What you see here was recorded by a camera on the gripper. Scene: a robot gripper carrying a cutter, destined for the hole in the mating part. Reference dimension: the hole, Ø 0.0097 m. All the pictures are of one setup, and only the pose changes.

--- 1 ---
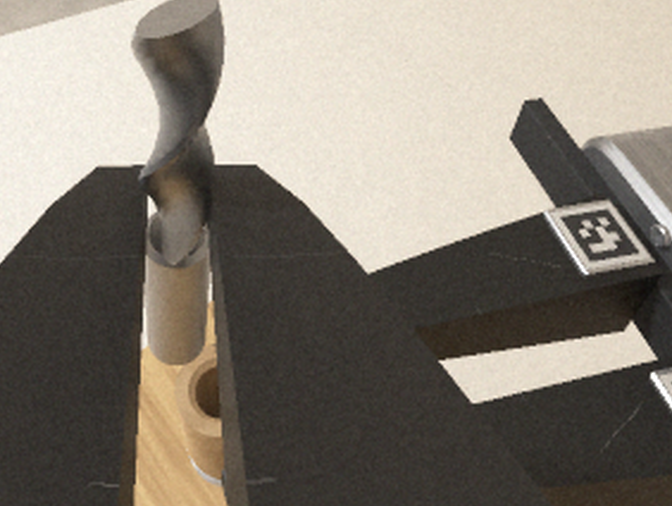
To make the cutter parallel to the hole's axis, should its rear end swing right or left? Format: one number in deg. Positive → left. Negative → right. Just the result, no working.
5.7
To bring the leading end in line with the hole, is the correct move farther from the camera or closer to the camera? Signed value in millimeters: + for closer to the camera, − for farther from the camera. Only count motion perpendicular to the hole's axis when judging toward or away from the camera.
-1.6
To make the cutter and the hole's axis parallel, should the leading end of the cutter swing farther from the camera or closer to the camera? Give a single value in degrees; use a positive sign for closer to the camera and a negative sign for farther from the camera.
6.4

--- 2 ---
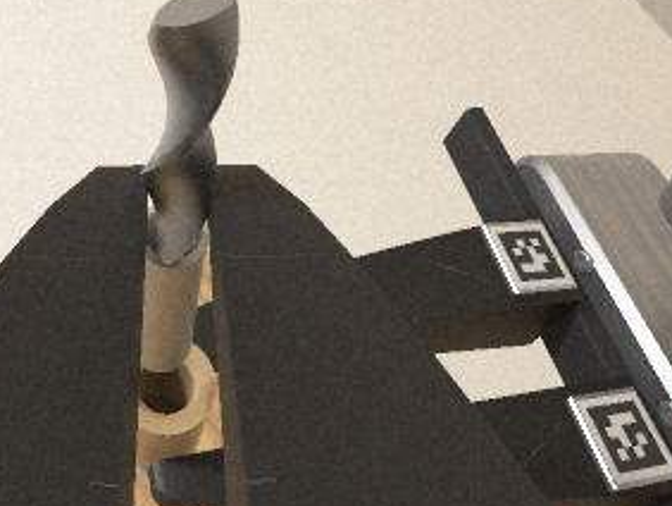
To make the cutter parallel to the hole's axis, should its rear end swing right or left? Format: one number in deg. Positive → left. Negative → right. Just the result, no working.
-2.6
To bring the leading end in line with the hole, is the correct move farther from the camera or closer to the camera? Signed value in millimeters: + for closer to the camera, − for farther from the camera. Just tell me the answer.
-0.5
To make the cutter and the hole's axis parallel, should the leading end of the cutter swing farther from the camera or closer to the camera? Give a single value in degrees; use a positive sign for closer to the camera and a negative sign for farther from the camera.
-0.9
